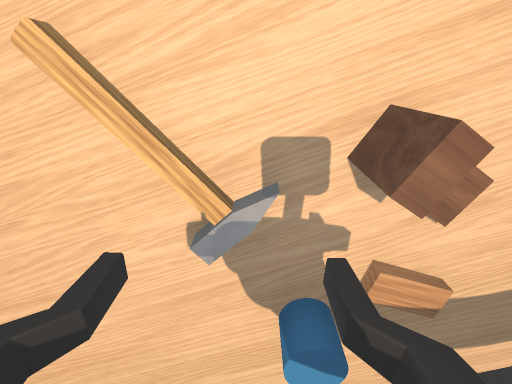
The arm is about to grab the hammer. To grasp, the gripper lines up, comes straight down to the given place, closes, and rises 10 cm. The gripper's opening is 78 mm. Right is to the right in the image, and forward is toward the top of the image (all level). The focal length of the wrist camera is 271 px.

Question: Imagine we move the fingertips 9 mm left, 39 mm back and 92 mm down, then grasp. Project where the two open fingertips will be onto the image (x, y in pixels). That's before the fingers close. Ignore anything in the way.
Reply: (176, 228) and (279, 231)

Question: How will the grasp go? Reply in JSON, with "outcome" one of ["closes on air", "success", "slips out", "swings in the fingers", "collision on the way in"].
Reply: {"outcome": "closes on air"}

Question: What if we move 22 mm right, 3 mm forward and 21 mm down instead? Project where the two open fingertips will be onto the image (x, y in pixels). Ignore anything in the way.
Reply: (193, 231) and (363, 236)

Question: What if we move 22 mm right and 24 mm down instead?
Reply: (194, 233) and (358, 237)

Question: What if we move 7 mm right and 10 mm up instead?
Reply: (131, 284) and (349, 289)

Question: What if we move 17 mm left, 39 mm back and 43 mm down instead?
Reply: (142, 272) and (273, 275)
